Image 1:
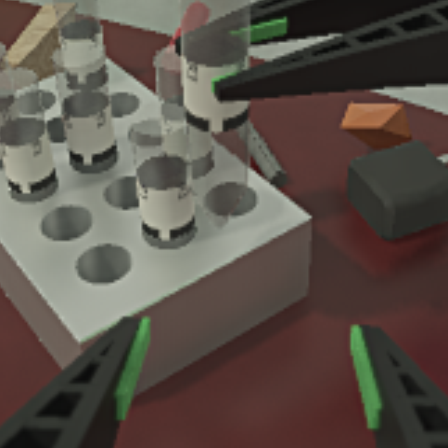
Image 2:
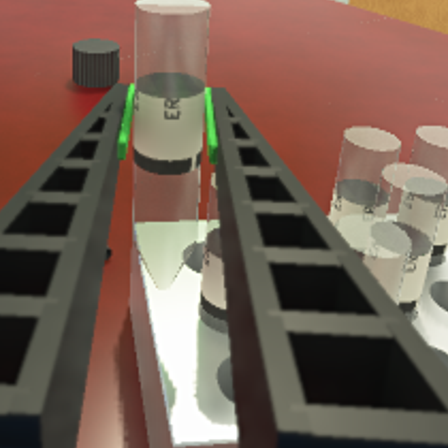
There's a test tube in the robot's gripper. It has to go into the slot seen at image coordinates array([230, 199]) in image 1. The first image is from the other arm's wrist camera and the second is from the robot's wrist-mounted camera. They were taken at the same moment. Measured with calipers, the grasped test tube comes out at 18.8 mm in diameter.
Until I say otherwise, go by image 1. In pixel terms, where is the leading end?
[219, 222]
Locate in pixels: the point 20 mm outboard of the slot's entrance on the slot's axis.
[229, 155]
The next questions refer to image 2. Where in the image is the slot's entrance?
[251, 380]
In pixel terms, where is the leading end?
[162, 285]
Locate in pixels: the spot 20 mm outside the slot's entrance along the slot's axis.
[259, 325]
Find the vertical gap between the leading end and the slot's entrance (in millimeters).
17 mm
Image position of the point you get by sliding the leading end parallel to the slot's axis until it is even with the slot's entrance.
[159, 328]
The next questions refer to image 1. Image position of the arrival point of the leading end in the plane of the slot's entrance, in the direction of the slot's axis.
[220, 259]
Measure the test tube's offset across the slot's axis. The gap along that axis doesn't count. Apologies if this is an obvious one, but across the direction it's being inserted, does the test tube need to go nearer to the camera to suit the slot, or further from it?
further
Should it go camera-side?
No.
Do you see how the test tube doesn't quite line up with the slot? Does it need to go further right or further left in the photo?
It needs to go further right.
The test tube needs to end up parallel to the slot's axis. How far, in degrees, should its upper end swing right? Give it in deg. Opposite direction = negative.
-1.0
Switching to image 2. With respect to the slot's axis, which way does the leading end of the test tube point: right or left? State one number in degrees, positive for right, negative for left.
+1.4
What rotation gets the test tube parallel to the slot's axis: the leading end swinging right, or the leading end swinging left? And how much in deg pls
left, 1.4°
